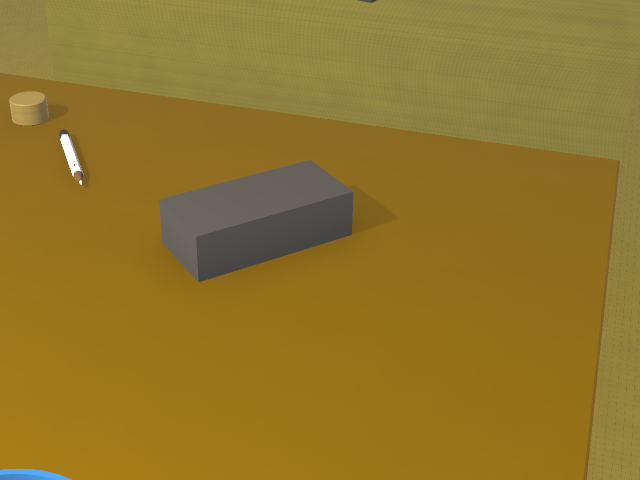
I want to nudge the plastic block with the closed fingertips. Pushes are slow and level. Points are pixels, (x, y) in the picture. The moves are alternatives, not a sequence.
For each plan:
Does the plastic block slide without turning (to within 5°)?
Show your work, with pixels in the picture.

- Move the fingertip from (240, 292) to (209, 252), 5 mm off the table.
Center of mass: (257, 217)
Looking along the push, its line passes 45 mm left of the center of mass.
Pushing on the left turns it clockwise.
Answer: No

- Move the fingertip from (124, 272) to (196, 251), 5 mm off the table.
Center of mass: (257, 217)
The line of the push goes through the center of mass.
That leaves almost no lever to turn it.
Answer: Yes

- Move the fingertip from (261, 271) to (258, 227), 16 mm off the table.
Center of mass: (257, 217)
The line of the push goes through the center of mass.
That leaves almost no lever to turn it.
Answer: Yes

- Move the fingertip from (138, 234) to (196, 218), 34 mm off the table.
Center of mass: (257, 217)
The line of the push goes through the center of mass.
That leaves almost no lever to turn it.
Answer: Yes
